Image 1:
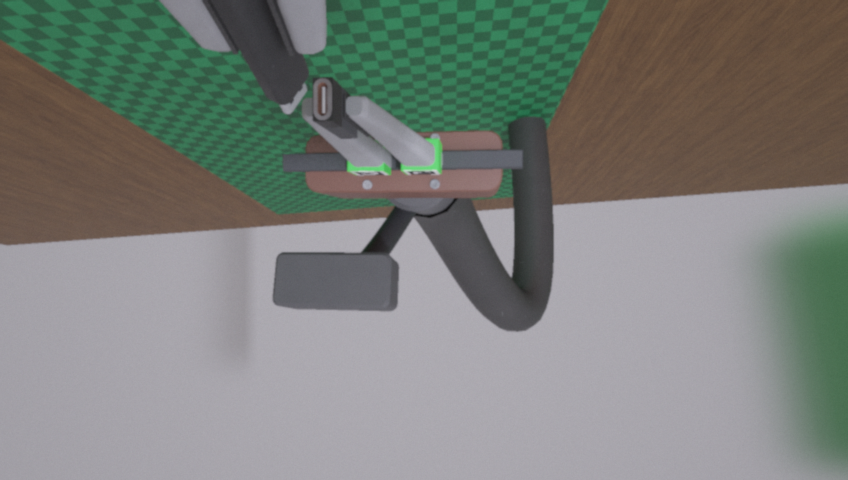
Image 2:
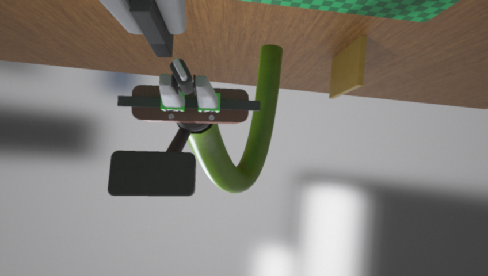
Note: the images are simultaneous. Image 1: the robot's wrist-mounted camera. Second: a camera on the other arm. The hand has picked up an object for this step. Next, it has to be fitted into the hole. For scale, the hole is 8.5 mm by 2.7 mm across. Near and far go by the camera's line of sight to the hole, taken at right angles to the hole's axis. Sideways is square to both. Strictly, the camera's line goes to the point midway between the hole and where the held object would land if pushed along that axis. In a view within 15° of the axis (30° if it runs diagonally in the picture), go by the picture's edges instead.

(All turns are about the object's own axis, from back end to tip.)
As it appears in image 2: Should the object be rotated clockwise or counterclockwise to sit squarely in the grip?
clockwise
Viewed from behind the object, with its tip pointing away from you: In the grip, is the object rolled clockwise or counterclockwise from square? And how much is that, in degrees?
clockwise, 28 degrees
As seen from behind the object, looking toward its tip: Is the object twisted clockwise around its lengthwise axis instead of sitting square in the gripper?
yes
